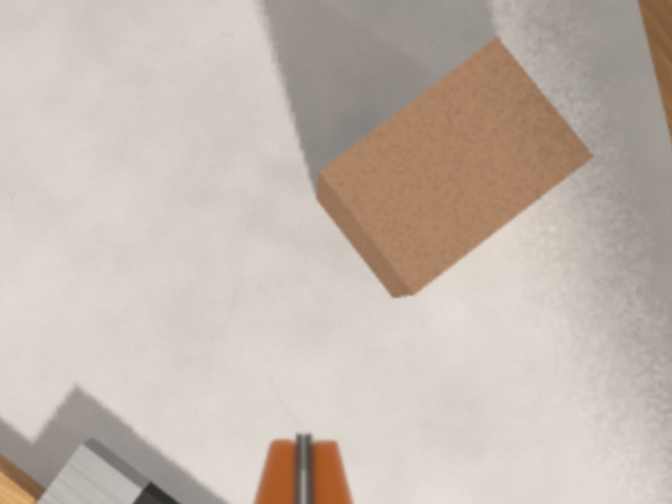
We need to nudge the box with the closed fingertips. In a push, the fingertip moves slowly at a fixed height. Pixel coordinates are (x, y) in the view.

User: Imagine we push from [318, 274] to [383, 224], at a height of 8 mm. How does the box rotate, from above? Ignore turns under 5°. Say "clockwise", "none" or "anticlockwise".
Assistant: none
